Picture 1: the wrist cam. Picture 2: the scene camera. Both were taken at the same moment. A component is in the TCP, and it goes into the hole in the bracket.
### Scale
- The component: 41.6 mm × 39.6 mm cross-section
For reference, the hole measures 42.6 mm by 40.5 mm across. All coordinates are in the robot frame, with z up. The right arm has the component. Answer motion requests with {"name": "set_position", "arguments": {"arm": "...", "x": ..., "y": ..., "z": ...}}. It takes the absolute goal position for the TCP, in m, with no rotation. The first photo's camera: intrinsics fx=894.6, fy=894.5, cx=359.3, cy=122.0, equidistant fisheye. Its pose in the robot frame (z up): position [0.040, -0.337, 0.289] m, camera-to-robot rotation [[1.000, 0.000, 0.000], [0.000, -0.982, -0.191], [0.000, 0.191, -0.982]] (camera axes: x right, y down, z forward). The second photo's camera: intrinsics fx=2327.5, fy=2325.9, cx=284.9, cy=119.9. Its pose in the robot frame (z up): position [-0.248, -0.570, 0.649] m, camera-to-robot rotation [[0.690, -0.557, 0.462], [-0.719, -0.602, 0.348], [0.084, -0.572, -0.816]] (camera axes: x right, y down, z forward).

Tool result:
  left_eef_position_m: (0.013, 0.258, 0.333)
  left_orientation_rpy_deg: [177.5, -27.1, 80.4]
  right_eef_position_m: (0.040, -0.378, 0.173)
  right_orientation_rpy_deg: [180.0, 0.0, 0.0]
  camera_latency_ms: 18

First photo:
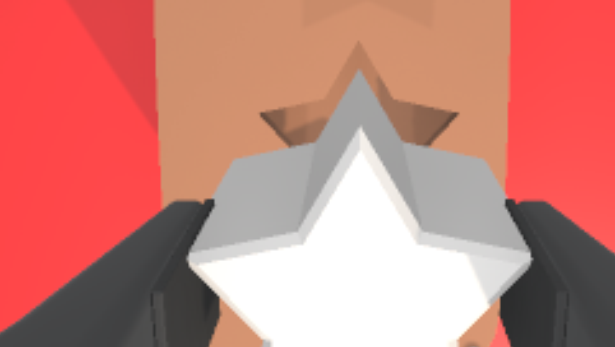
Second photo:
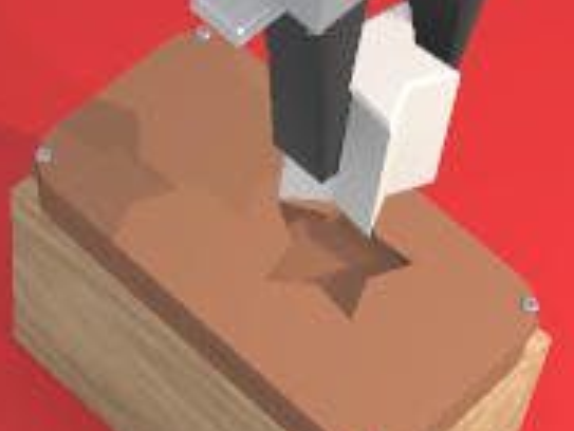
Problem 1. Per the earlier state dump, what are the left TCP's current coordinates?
(0.013, 0.258, 0.333)
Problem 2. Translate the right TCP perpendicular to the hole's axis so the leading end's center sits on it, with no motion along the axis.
{"name": "set_position", "arguments": {"arm": "right", "x": 0.040, "y": -0.378, "z": 0.173}}
